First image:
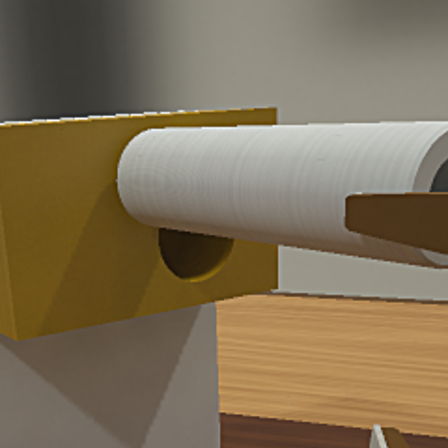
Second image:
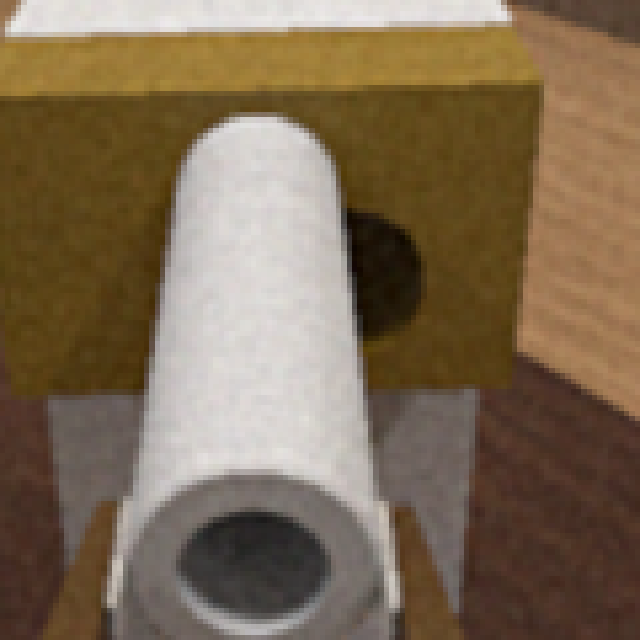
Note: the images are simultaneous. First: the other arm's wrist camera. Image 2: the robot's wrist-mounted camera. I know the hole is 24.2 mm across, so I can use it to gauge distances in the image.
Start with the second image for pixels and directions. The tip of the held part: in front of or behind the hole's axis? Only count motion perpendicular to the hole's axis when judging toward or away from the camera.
In front
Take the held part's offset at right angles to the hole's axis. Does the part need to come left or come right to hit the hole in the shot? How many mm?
Right, 12.0 mm
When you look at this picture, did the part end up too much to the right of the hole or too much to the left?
left
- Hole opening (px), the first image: [197, 234]
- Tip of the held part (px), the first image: [157, 178]
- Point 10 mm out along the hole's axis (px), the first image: [220, 238]
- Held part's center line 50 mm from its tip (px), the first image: [292, 186]
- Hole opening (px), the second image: [344, 285]
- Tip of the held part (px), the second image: [257, 195]
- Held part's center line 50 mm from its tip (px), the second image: [255, 359]
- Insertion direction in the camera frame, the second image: [0.03, -0.58, 0.82]
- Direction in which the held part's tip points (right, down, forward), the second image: [0.03, -0.58, 0.82]
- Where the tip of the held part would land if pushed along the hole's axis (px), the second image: [257, 188]
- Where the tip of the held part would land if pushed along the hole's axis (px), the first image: [151, 177]
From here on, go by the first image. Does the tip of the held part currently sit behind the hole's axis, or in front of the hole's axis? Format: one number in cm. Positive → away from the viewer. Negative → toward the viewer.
-1.58
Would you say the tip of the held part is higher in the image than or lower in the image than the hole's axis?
Higher
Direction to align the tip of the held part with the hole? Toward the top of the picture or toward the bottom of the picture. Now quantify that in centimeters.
Down, 1.26 cm
